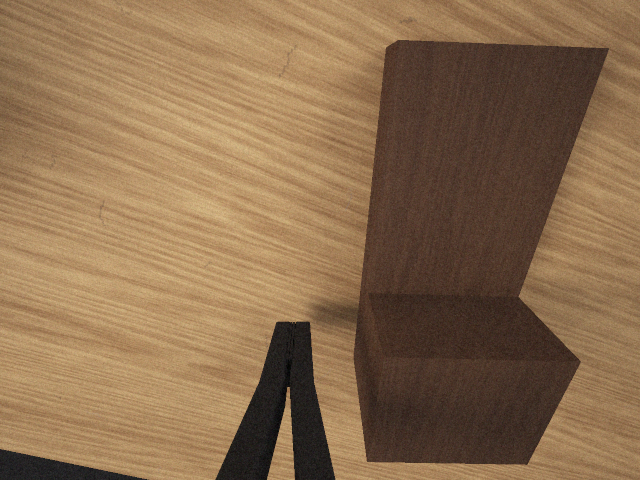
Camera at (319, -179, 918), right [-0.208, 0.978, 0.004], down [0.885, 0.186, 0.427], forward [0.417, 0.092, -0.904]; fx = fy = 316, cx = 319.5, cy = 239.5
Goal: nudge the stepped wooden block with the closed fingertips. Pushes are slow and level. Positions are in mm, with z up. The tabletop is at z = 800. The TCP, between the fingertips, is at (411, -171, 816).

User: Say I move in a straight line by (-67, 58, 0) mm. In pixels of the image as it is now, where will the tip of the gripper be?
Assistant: (494, 214)

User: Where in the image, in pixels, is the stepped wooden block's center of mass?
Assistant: (444, 299)

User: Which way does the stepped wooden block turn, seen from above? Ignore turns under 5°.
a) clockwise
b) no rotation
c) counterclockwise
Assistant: a

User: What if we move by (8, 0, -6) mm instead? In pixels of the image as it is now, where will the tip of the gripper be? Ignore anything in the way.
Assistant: (291, 338)

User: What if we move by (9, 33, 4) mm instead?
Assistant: (365, 368)

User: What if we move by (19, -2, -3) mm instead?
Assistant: (282, 361)

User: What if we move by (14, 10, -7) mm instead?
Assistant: (311, 352)
